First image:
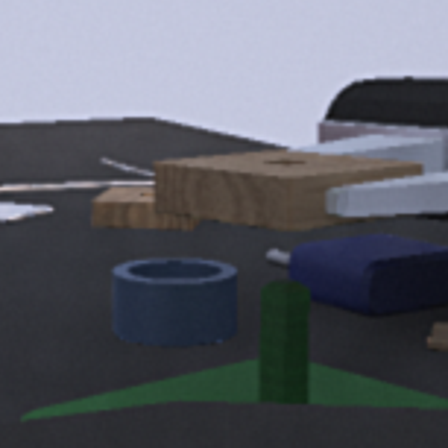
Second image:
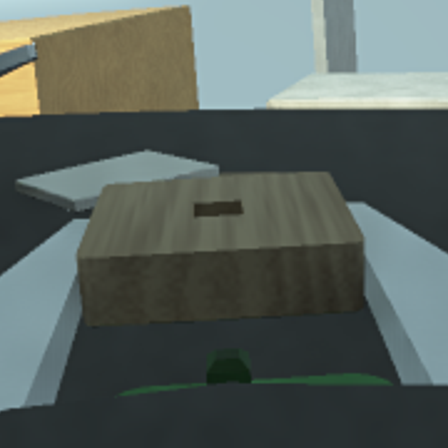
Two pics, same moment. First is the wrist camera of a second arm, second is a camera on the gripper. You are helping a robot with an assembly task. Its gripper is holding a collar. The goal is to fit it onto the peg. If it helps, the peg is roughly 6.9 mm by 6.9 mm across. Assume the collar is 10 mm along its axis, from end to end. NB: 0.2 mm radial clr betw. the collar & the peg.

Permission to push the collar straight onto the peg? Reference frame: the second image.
Yes. It's lined up and straight, so push it straight on.
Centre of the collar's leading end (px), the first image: [285, 212]
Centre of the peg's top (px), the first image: [285, 281]
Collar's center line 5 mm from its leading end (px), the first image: [286, 186]
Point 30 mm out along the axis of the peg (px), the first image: [286, 129]
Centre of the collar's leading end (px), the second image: [221, 270]
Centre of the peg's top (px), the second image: [227, 353]
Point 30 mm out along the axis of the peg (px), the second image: [213, 166]
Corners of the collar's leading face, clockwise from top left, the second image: [109, 239], [329, 226], [367, 312], [81, 328]
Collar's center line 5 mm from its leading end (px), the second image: [219, 239]
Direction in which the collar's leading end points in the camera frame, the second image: [0.08, 0.94, 0.33]
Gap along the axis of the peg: 14 mm
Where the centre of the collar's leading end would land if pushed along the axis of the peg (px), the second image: [227, 353]
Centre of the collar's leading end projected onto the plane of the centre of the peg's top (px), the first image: [285, 281]

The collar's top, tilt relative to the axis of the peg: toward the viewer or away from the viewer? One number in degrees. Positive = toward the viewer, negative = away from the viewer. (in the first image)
-1.2
